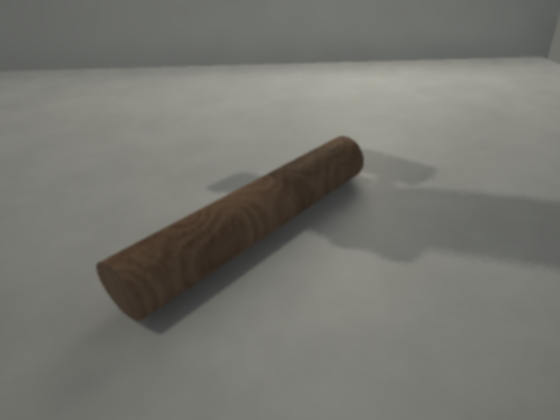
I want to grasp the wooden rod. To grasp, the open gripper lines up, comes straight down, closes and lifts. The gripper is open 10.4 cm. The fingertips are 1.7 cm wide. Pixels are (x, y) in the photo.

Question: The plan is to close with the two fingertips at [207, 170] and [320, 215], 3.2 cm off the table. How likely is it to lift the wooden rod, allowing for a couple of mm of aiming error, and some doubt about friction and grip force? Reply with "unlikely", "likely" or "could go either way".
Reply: unlikely
